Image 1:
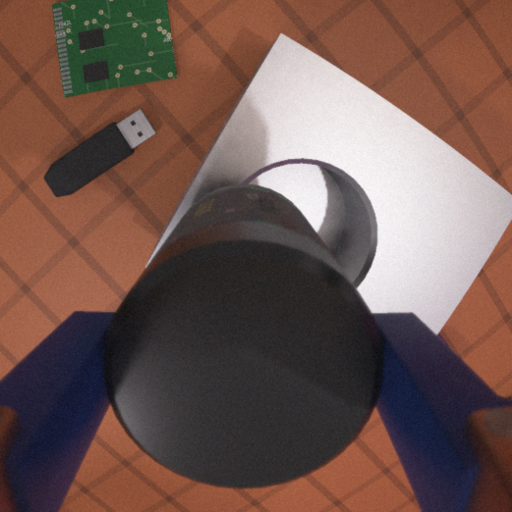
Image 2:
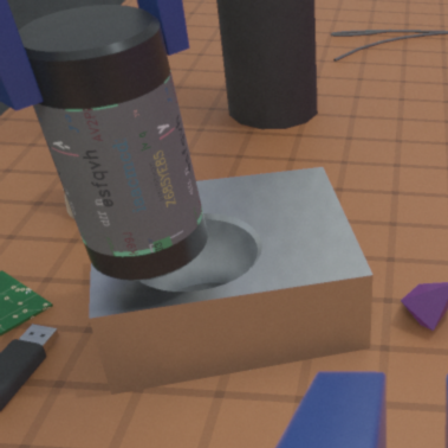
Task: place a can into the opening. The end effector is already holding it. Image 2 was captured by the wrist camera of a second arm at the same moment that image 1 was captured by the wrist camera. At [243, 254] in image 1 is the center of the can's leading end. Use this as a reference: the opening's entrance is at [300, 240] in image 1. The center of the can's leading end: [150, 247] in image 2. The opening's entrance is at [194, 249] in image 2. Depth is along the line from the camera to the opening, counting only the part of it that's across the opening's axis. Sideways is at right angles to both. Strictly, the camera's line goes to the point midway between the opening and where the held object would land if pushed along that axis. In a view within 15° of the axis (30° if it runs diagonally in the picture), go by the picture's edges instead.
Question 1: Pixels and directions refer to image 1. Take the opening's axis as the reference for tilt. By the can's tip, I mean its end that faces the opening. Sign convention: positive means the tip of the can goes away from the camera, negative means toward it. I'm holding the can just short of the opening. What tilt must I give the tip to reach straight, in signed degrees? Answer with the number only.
-3
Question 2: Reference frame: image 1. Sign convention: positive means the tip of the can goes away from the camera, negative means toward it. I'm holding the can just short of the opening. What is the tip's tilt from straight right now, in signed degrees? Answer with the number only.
3
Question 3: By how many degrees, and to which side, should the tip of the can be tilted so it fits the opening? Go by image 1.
2° to the left
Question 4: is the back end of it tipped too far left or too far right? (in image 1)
left
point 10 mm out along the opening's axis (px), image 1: [305, 247]
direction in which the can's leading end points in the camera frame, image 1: [0.05, -0.23, 0.97]
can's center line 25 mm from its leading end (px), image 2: [134, 193]
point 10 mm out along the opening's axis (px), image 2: [191, 229]
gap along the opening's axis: 11.7 mm
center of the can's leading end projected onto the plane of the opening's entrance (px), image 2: [155, 271]
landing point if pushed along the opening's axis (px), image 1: [241, 245]
